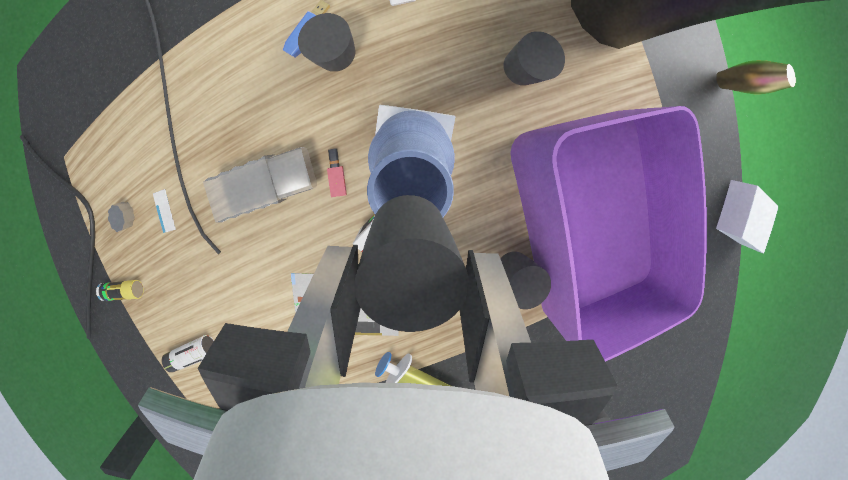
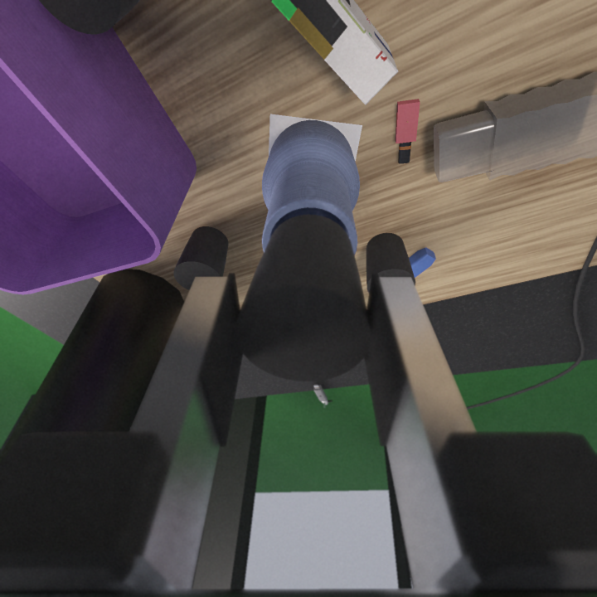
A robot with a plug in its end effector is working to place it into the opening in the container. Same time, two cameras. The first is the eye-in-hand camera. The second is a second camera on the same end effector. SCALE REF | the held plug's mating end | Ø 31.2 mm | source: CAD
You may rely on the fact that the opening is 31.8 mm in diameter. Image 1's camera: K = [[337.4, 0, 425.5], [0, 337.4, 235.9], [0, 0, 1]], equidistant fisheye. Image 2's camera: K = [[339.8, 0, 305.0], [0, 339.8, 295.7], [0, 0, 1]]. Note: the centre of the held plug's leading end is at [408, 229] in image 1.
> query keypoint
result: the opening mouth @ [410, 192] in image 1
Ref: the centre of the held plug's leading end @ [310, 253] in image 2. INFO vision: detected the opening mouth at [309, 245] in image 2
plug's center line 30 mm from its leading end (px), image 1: [410, 271]
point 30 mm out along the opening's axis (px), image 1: [409, 222]
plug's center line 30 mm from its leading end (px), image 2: [304, 313]
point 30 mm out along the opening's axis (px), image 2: [308, 292]
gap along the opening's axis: 19.1 mm
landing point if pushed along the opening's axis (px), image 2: [310, 226]
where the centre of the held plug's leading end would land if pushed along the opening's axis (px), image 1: [408, 210]
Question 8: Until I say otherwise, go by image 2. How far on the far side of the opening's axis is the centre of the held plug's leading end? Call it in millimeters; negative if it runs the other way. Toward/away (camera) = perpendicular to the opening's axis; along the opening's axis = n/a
-8.1
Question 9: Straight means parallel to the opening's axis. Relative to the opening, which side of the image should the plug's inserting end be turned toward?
Left
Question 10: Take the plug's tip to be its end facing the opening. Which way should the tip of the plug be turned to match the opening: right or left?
Left
